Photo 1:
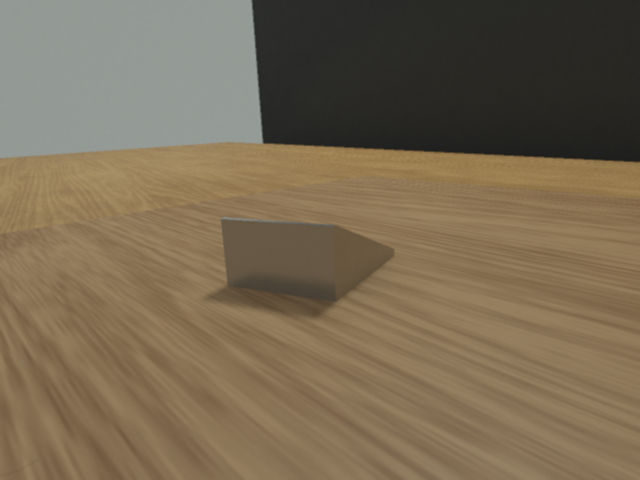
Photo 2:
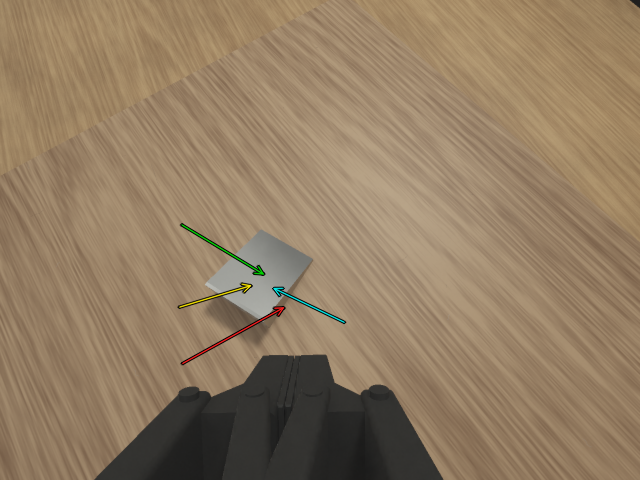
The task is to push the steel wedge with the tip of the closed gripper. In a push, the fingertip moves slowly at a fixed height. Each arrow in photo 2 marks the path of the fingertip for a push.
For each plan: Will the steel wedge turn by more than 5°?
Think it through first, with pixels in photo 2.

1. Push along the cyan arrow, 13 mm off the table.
Center of mass: (257, 282)
Path: (344, 322) to (274, 288)
The line of the push goes through the center of mass.
That leaves almost no lever to turn it.
Answer: No.
